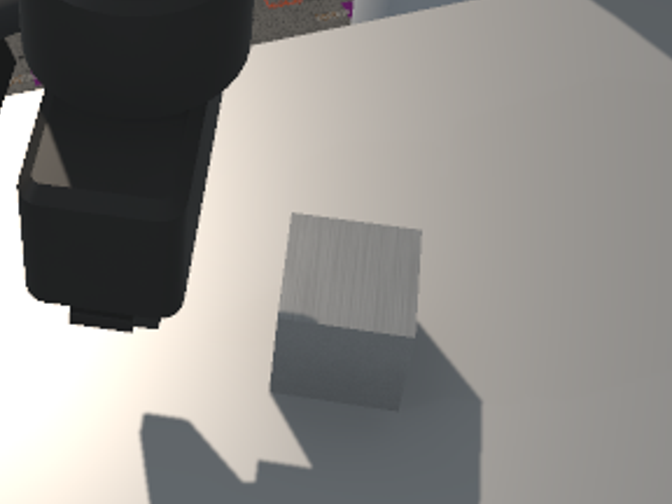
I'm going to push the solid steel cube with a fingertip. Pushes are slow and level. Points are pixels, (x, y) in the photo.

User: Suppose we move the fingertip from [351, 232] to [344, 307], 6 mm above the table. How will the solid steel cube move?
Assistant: It slides along with almost no turn.
